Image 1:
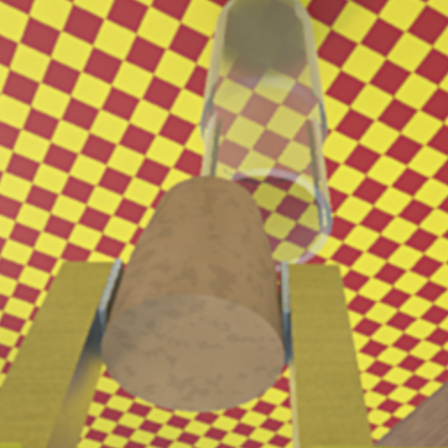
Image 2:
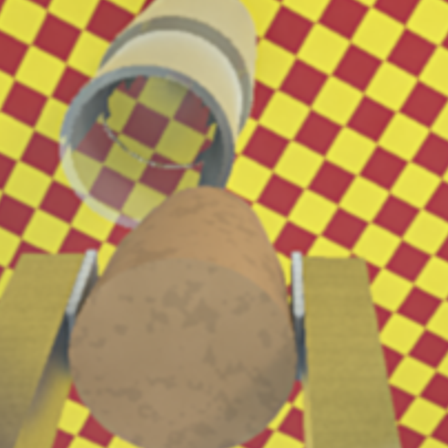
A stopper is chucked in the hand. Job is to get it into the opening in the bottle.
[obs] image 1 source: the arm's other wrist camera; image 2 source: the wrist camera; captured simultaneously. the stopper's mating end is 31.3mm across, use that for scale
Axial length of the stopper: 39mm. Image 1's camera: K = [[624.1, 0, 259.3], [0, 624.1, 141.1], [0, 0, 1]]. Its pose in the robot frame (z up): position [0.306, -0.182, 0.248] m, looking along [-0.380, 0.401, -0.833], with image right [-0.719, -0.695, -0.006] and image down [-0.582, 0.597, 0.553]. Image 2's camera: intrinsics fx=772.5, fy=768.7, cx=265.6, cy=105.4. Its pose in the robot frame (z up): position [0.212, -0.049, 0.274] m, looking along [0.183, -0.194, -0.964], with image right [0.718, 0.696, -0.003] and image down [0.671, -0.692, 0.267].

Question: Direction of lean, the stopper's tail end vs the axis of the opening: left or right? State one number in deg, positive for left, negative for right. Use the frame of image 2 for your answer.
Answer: 0

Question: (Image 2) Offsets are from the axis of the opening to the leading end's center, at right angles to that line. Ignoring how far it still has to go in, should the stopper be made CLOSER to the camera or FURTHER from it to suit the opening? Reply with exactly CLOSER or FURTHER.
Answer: CLOSER

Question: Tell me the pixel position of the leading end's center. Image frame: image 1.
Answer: x=209, y=216

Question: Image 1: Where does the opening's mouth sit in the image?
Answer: x=263, y=223

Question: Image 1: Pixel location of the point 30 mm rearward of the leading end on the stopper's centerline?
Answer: x=197, y=317

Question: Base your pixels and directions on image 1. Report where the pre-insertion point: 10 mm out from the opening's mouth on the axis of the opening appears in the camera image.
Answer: x=263, y=249

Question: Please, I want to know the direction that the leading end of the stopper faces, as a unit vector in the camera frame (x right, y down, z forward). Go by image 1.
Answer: [0.01, -0.55, 0.83]

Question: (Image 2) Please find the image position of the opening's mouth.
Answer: x=147, y=149

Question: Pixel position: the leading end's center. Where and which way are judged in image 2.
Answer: x=204, y=243

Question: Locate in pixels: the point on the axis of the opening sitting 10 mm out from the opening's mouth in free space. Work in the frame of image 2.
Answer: x=139, y=166

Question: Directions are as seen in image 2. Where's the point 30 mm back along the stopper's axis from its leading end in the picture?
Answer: x=189, y=327

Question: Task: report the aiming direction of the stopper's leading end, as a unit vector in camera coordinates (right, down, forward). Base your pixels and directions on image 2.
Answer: [0.00, -0.27, 0.96]

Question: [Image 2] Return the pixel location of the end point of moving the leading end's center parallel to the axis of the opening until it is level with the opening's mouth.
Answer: x=209, y=214

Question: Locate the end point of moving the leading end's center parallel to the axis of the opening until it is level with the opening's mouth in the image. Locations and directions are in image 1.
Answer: x=213, y=179

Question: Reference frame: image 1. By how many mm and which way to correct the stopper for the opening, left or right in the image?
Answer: 13.6 mm right

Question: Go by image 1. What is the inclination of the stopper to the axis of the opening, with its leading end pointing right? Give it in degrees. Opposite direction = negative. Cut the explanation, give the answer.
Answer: 0

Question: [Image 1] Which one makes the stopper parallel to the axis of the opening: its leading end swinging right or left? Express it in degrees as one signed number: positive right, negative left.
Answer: 0
